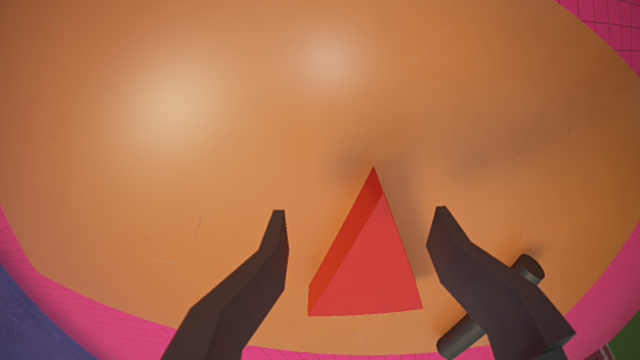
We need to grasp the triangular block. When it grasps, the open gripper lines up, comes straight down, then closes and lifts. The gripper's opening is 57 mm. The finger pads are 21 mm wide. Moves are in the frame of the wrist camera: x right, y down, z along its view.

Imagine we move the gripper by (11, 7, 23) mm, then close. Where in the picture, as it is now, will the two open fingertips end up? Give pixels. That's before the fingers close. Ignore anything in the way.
(316, 237) and (433, 233)

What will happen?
It's held firmly, and lifts cleanly.

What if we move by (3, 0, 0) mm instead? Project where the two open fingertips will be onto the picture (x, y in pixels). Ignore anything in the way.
(295, 231) and (437, 226)
